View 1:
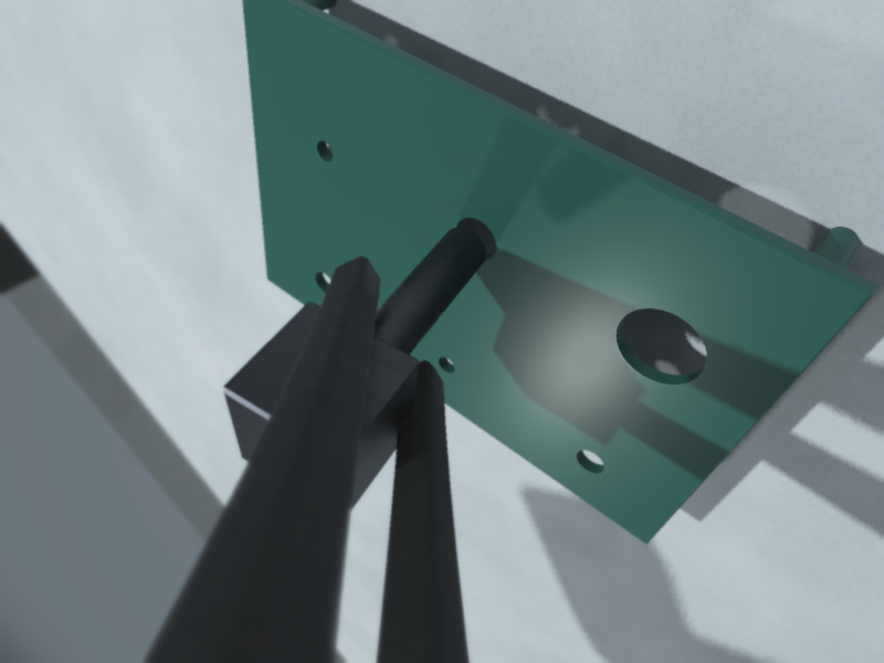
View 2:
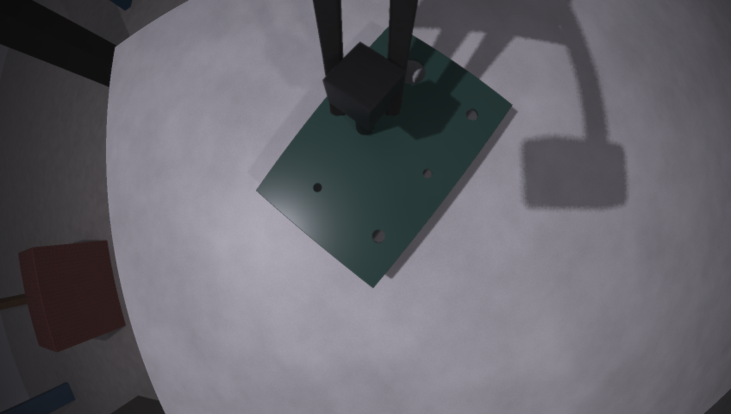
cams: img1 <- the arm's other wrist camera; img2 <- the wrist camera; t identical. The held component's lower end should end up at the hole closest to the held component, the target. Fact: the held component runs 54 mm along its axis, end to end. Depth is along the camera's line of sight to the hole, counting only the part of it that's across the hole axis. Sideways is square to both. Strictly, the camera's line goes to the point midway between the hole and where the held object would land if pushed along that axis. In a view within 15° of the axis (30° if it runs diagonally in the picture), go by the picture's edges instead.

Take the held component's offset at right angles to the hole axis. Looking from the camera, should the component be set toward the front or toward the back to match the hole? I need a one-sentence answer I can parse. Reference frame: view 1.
It should be set toward the front.
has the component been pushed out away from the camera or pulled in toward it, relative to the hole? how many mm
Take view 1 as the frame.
pushed out away from the camera, 0.8 mm
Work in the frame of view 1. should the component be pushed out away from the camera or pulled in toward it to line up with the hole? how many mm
pulled in toward the camera, 0.8 mm
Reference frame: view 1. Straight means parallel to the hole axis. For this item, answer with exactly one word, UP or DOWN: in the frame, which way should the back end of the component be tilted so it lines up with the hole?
UP
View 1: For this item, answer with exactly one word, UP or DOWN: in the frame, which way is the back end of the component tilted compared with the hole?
DOWN
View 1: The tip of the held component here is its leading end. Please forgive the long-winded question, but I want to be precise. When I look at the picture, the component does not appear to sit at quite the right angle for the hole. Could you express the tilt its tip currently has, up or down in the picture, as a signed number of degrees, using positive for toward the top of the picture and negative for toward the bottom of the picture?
+7°
